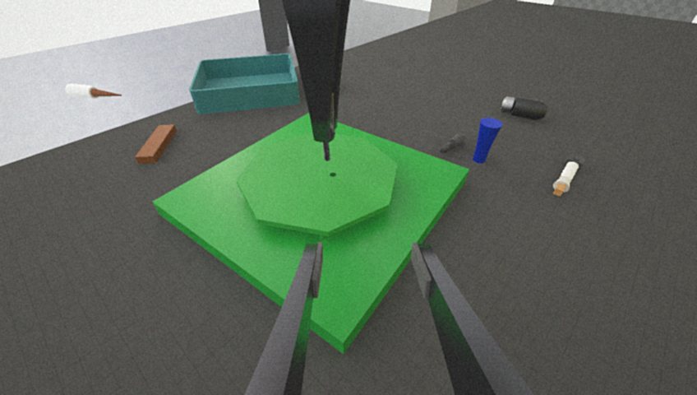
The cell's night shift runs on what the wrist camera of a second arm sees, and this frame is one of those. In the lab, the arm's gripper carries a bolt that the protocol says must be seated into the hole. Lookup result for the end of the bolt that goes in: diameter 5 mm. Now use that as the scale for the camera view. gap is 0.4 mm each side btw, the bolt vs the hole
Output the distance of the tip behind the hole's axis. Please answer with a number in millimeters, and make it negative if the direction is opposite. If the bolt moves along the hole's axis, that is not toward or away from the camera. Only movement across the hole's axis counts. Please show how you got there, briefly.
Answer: Tip at (327, 159), hole at (333, 174)
Gap along the axis ≈ 13.7 mm
Pushed straight in, it lands at (328, 173)
Its miss has a component of 1.3 px away from the viewer
Scale that way ≈ 0.74 px/mm
Offset = 1.3 / 0.74 = 1.8 mm
Answer: 1.8
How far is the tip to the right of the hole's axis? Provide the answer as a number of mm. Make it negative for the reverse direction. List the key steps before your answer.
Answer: Tip at (327, 159), hole at (333, 174)
Gap along the axis ≈ 13.7 mm
Pushed straight in, it lands at (328, 173)
Its miss has a component of 4.8 px to the left
Scale that way ≈ 1.22 px/mm
Offset = 4.8 / 1.22 = 3.9 mm
Answer: -3.9
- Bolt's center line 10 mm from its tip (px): (326, 148)
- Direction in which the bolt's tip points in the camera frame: [0.05, 0.78, 0.62]
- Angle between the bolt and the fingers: 4°
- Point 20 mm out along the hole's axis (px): (332, 154)
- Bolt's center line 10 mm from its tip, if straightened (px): (326, 148)
